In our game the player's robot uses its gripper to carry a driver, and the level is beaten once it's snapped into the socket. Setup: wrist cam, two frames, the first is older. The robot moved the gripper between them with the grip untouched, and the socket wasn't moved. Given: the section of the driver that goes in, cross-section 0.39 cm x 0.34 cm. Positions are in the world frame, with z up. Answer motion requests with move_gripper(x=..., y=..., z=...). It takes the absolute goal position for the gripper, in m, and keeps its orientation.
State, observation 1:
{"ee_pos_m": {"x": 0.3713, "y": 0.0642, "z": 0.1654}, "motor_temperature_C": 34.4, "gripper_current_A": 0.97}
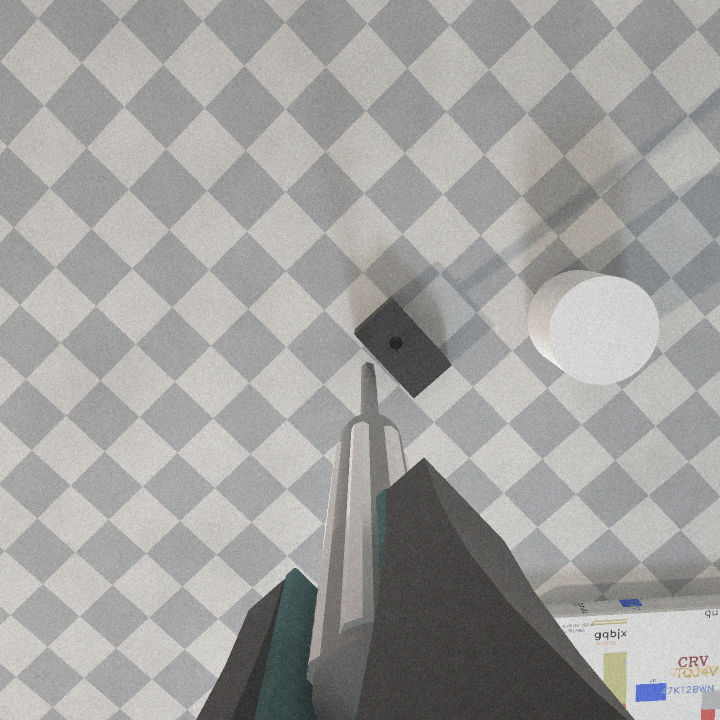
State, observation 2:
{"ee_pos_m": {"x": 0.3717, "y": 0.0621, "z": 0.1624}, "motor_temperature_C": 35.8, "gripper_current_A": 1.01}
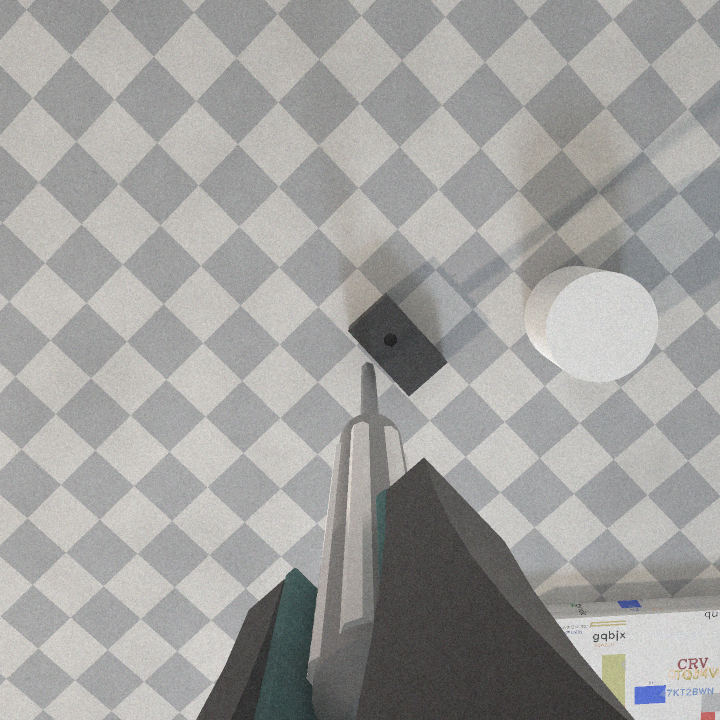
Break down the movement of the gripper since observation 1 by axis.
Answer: {"x": 0.0004, "y": -0.0021, "z": -0.0030}
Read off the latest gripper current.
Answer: 1.01 A
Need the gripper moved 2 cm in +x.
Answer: move_gripper(x=0.3917, y=0.0621, z=0.1624)
